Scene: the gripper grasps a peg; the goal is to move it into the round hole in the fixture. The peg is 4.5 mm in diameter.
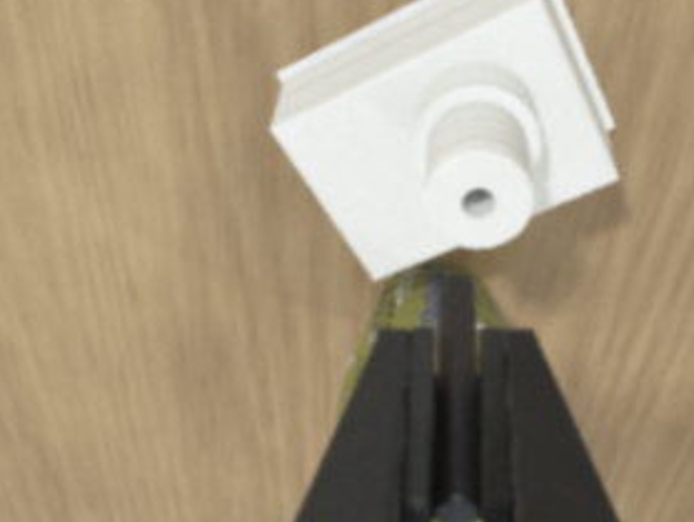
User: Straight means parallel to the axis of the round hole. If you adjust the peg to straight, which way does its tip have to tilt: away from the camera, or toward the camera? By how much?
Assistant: Toward the camera, 3 degrees
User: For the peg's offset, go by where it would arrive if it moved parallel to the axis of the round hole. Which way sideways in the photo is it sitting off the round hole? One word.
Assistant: left
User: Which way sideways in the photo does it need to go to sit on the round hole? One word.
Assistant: right
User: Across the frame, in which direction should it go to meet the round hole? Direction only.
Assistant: right
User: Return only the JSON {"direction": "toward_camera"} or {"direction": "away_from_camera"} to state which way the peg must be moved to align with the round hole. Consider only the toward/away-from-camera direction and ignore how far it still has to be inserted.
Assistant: {"direction": "away_from_camera"}
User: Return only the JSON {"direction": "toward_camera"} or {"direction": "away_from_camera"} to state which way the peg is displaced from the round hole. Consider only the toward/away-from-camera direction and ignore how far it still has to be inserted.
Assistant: {"direction": "toward_camera"}
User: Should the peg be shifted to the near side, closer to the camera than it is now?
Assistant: No
